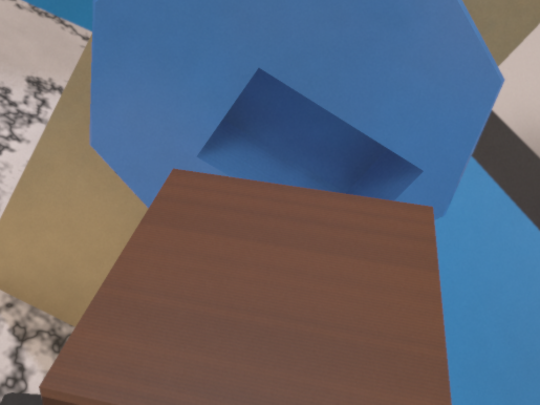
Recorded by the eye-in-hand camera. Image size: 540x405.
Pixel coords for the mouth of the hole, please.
[307, 163]

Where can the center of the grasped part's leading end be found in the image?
[292, 246]

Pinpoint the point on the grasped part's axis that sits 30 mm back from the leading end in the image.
[268, 349]

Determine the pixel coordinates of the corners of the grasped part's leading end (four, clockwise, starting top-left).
[177, 170], [428, 206], [401, 319], [181, 279]

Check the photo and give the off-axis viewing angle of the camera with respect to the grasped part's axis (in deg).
39°

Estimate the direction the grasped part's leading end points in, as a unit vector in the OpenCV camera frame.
[0.22, -0.50, 0.84]

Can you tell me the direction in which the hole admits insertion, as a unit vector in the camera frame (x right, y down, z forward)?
[0.12, -0.52, 0.84]

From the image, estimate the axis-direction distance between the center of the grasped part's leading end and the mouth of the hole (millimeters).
42 mm

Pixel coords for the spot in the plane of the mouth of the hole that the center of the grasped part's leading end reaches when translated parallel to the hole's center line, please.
[298, 149]

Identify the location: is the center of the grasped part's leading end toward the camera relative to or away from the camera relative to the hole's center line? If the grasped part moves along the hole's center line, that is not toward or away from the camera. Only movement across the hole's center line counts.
toward

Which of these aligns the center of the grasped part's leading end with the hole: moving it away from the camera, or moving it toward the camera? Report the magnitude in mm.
away, 5 mm

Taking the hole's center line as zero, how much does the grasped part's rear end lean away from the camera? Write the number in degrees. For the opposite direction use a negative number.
-1

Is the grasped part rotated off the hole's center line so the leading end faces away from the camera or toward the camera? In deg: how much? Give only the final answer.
away, 1°

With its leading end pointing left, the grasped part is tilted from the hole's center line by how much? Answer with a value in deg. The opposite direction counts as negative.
-6

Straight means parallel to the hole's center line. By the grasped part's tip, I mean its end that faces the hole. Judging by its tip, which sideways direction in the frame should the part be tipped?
Left

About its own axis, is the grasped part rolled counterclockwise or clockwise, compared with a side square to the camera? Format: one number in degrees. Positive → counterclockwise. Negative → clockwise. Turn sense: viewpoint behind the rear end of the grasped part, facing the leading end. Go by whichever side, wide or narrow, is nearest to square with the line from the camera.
6

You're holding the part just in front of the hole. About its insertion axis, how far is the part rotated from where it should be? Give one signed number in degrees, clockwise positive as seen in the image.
-30°

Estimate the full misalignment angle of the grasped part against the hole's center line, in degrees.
6°
